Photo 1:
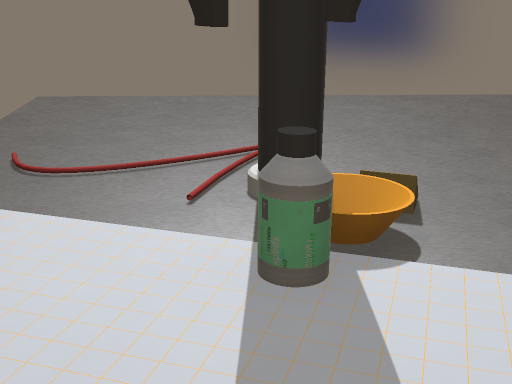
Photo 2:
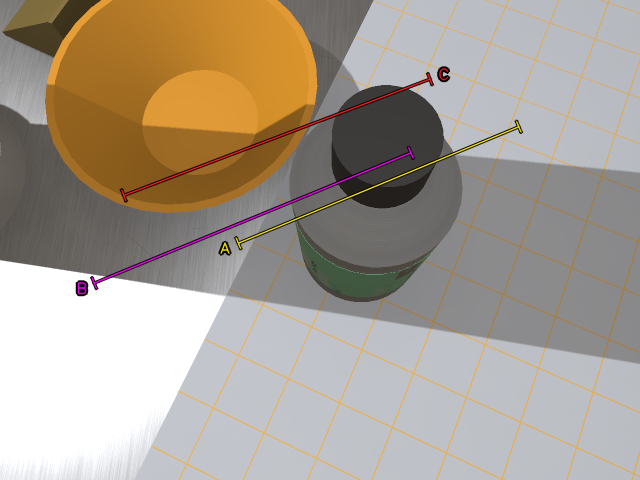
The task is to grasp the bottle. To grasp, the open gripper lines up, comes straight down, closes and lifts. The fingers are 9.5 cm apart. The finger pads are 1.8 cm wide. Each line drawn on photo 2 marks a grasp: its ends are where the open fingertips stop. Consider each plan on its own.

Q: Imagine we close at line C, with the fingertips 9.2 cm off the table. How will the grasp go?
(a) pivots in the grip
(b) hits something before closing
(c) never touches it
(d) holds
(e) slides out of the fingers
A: e

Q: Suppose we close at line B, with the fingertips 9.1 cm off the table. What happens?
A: A finger hits the bottle on the way in.
